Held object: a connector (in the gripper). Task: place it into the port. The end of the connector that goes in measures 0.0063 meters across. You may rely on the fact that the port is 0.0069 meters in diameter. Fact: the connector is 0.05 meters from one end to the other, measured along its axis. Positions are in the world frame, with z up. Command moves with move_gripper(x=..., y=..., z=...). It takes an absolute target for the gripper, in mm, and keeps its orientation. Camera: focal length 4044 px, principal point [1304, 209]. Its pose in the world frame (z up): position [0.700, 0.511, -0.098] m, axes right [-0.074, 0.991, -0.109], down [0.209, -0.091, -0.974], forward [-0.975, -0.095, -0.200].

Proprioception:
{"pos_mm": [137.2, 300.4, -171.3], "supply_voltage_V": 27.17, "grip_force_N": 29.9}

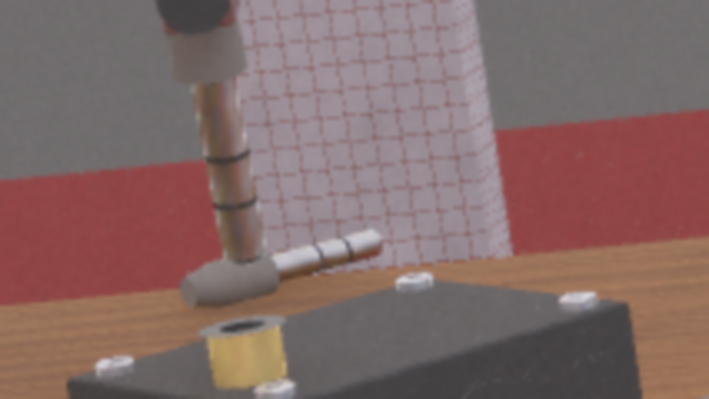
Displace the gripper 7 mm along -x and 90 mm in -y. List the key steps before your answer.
Now at [137.2, 300.4, -171.3]
Move by [-7.0, -90.0, 0.0]
x: 137.2 - 7.0 = 130.2
y: 300.4 - 90.0 = 210.4
z: -171.3 + 0.0 = -171.3
So: move_gripper(x=130.2, y=210.4, z=-171.3)
